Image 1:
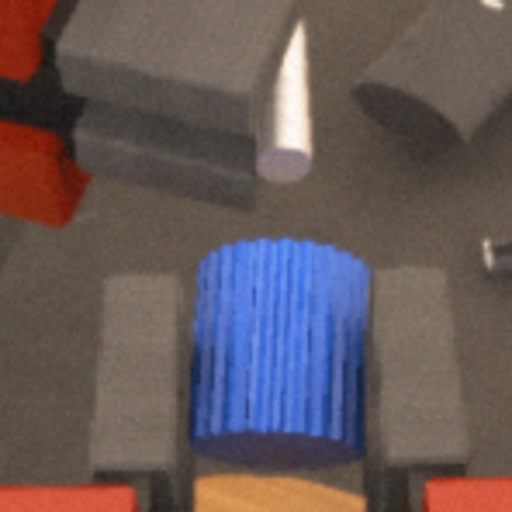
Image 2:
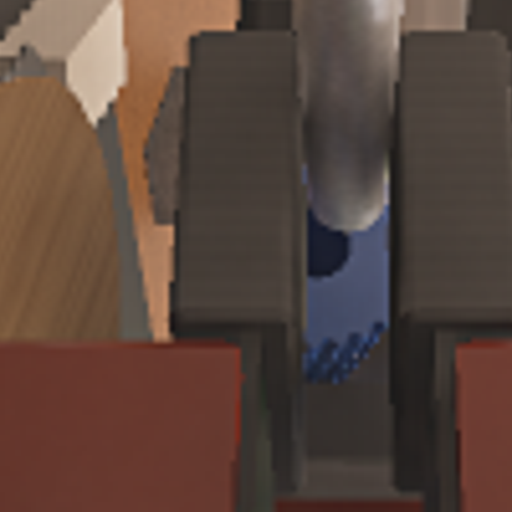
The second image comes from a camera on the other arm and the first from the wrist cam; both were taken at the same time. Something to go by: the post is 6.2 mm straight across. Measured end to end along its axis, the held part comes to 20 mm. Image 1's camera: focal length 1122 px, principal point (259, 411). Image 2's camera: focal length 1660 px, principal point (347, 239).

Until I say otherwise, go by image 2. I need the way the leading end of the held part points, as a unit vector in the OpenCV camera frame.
[0.21, -0.35, -0.91]

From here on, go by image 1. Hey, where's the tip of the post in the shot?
(284, 164)

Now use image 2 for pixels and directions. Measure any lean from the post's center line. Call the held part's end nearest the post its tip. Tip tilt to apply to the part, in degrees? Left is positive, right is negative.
+12.1°

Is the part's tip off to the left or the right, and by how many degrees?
The right, 12.1°

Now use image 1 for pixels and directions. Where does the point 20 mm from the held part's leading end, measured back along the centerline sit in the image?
(274, 450)

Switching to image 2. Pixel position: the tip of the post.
(347, 194)

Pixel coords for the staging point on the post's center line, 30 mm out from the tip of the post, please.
(347, 287)

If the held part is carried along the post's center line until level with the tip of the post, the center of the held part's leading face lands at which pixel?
(311, 198)

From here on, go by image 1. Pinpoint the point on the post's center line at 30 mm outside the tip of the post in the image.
(295, 401)

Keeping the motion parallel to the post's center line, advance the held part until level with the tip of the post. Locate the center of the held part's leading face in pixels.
(280, 180)

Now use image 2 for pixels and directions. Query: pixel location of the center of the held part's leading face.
(314, 242)

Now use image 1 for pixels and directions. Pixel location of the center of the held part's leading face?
(284, 273)

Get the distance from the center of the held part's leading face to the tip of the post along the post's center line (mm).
12.7 mm

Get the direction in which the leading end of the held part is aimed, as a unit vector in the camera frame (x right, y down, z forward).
[0.06, -0.97, 0.26]

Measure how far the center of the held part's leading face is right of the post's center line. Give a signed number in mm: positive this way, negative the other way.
-0.5
